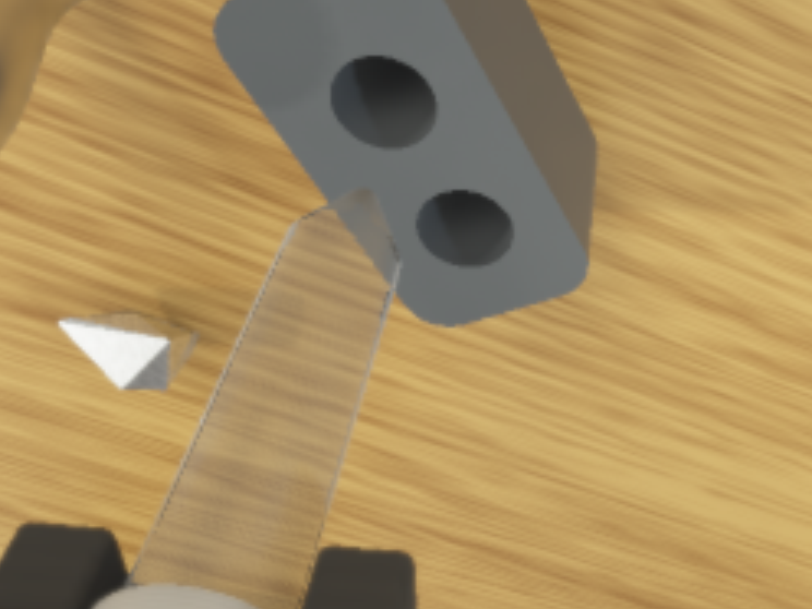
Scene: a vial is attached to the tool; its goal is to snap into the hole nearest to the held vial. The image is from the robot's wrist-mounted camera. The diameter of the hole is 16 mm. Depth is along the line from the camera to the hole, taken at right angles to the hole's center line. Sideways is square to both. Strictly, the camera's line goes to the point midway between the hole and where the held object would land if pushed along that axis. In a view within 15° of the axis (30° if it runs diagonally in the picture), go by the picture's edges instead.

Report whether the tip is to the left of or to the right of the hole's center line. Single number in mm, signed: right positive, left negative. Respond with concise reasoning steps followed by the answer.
Tip at (364, 198), hole at (383, 104)
Gap along the axis ≈ 22.8 mm
Pushed straight in, it lands at (397, 107)
Its miss has a component of 14.0 px right
Scale that way ≈ 6.9 px/mm
Offset = 14.0 / 6.9 = 2.0 mm
Answer: 2.0
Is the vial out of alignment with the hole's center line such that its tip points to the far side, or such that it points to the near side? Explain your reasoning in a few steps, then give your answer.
If it were straight, the vial would be seen about 39° from end-on
It's seen about 37° from end-on
Its tail end leans 39 - 37 = 2° to the near side, so its tip points to the far side
Answer: Far side
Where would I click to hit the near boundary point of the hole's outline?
(399, 60)
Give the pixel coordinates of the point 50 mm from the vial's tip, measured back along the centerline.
(253, 494)
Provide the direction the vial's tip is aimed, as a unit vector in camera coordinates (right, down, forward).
[0.04, -0.63, 0.78]
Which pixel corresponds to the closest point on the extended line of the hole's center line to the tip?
(348, 195)
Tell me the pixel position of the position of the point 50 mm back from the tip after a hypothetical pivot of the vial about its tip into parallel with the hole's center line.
(251, 509)
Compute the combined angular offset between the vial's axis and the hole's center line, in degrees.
3°
